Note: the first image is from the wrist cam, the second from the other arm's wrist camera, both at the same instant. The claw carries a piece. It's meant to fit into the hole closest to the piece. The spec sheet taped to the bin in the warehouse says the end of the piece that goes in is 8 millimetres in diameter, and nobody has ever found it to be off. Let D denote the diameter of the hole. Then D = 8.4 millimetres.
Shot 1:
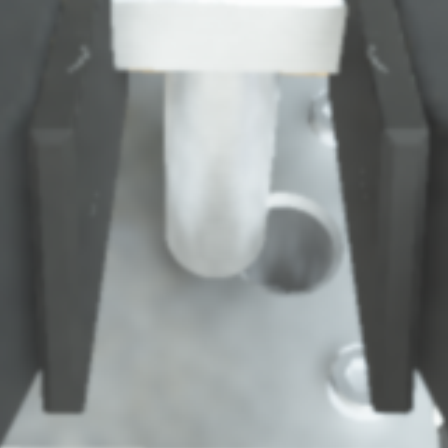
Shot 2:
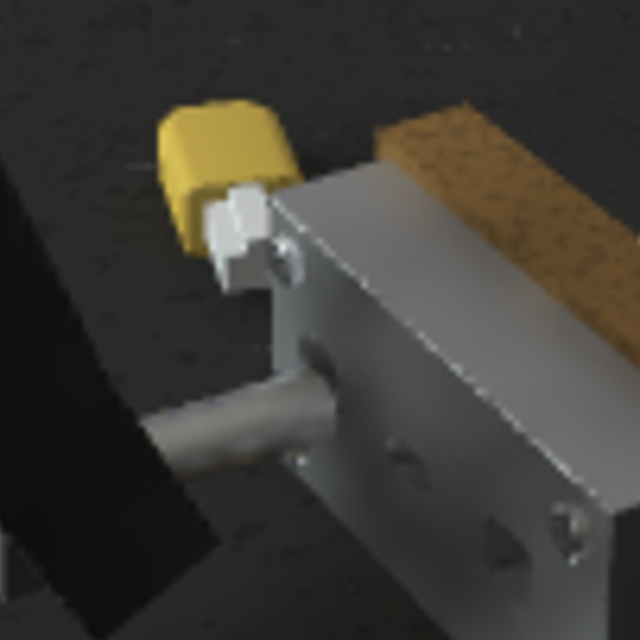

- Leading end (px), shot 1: (215, 231)
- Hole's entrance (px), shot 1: (285, 243)
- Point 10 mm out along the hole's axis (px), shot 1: (296, 174)
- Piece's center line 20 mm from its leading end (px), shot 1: (221, 94)
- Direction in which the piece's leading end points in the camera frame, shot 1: [-0.03, 0.68, 0.73]
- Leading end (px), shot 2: (317, 403)
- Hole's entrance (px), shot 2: (318, 375)
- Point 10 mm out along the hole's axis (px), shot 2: (237, 403)
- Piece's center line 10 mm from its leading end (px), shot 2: (236, 429)
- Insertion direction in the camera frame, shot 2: [0.81, -0.28, 0.51]
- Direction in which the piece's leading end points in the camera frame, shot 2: [0.79, -0.24, 0.57]
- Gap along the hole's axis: 3.5 mm
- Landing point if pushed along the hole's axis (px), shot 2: (346, 393)
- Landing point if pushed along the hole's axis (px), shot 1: (213, 255)
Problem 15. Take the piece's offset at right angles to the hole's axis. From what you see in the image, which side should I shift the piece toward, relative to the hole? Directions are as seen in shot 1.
The right
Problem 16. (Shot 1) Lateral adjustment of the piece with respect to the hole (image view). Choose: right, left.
Right
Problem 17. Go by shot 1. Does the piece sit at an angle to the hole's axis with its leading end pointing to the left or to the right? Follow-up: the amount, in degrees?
1° right
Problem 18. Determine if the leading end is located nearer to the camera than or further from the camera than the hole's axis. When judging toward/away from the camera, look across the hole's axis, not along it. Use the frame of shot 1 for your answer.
Nearer
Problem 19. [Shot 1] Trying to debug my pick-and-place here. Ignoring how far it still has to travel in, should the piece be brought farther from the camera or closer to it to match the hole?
Farther
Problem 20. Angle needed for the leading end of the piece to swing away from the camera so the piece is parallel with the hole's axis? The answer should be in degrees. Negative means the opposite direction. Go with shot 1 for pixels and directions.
-4
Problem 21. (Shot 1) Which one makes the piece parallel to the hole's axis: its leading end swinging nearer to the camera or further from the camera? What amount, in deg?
4° nearer
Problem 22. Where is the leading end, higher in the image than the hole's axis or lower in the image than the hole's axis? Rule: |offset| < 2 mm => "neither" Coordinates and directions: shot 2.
Lower
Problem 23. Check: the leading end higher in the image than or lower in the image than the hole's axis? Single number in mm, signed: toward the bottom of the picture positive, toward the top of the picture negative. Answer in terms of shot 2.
2.9
